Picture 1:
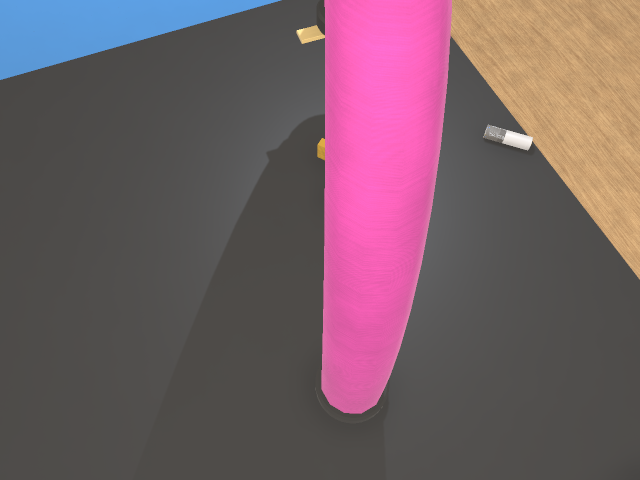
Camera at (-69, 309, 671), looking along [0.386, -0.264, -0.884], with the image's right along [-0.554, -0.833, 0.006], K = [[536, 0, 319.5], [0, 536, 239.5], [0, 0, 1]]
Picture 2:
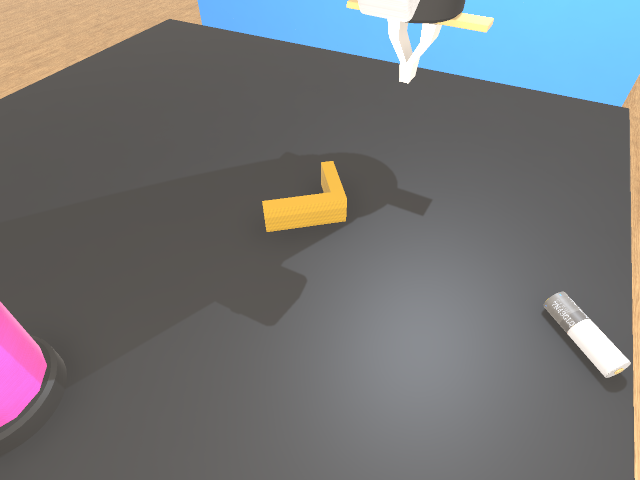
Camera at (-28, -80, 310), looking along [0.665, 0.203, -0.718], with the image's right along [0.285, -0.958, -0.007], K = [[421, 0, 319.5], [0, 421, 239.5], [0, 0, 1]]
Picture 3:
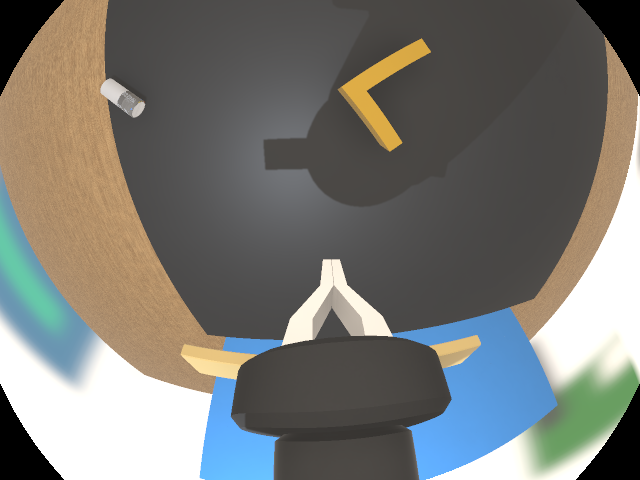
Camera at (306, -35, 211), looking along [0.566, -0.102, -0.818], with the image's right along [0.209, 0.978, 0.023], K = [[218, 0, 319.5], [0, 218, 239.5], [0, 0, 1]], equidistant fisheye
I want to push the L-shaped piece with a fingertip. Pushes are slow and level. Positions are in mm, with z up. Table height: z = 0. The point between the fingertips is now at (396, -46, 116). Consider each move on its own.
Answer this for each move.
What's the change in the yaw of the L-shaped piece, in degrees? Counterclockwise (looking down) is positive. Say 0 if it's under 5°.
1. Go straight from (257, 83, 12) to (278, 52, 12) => 0
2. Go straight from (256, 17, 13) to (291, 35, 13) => -27
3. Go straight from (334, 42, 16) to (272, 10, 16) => 0
